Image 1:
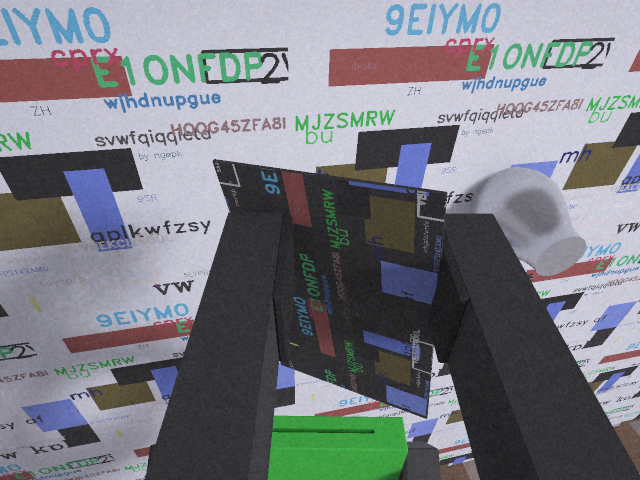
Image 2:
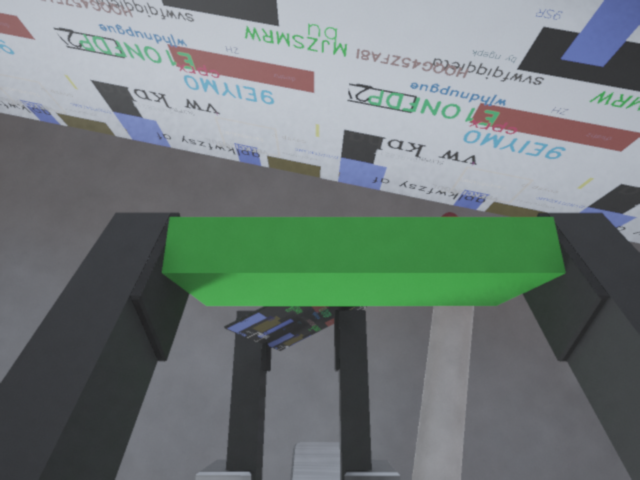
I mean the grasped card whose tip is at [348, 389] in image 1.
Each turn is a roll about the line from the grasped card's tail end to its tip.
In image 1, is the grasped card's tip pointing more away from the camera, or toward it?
Away

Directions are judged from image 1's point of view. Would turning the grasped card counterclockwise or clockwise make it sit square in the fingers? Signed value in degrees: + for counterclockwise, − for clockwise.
+25.5
